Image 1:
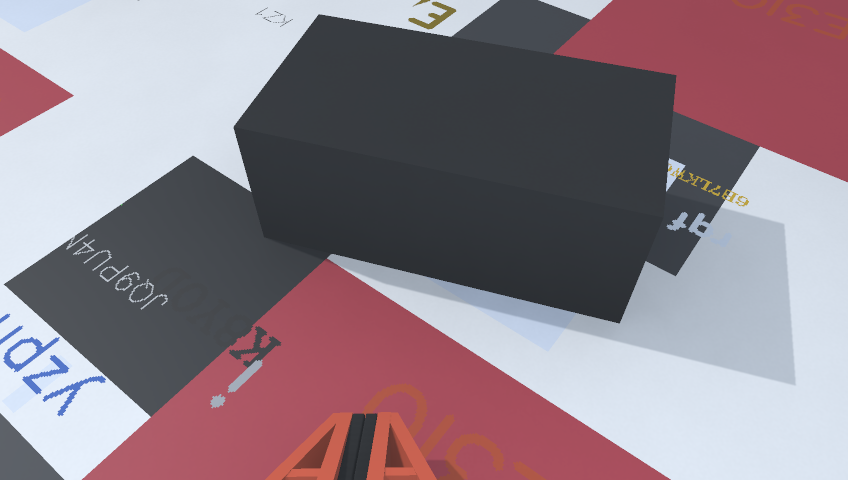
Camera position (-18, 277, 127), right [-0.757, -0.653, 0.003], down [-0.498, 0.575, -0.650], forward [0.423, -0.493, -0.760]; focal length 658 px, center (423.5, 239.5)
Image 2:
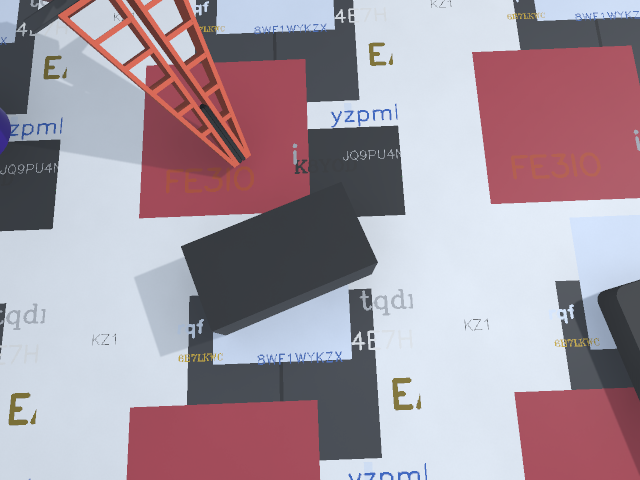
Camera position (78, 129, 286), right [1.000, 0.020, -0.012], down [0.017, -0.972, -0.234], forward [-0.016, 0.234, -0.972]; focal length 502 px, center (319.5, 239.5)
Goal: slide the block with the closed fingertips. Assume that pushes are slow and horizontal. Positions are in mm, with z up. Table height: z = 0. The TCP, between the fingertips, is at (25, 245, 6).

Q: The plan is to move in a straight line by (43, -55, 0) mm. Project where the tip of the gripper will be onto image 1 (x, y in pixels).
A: (393, 185)

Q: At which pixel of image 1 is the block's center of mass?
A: (460, 159)

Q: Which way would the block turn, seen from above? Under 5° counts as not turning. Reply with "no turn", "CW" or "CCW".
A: CW
